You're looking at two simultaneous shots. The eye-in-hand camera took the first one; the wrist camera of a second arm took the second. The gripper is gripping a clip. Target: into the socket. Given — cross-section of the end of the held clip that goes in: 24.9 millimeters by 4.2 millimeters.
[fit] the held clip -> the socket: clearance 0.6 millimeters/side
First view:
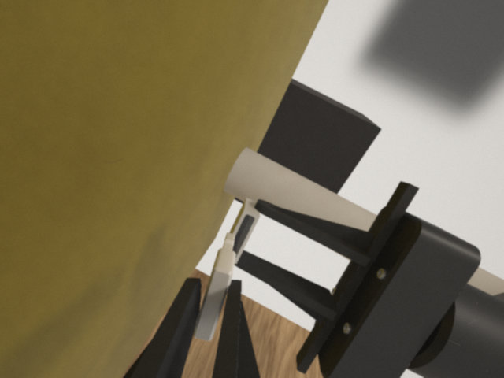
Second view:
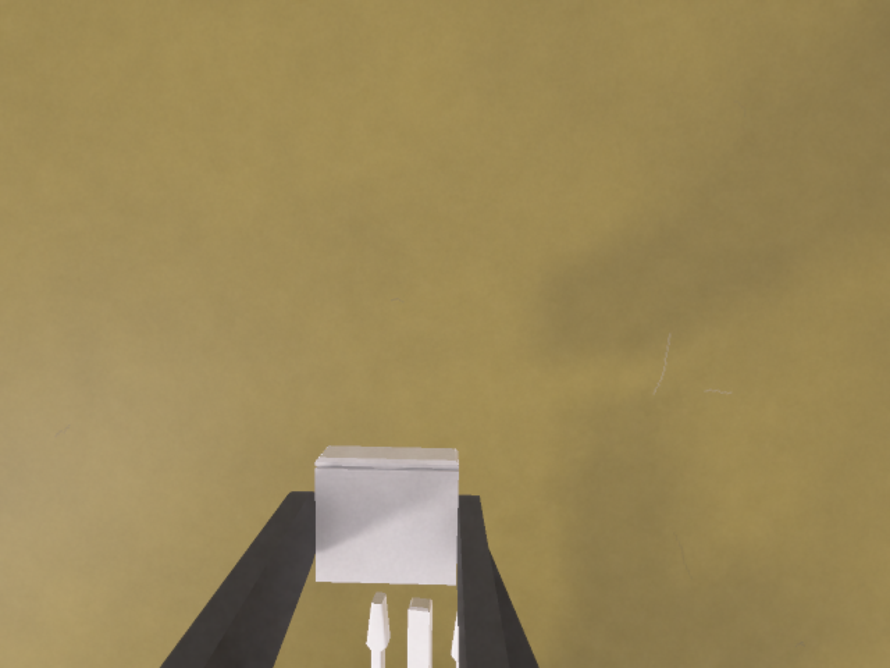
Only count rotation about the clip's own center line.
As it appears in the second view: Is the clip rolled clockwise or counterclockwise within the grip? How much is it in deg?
Counterclockwise, 14.6°
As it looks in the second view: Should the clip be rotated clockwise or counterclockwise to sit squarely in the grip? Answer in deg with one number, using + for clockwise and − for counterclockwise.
14.6
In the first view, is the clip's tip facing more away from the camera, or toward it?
Away
